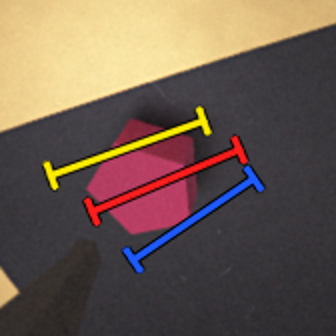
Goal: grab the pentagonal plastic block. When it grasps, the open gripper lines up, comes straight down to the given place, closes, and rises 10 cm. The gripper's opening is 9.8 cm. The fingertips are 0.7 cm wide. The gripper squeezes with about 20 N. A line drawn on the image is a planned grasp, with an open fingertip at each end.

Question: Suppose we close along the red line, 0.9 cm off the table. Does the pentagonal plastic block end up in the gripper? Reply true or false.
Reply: true
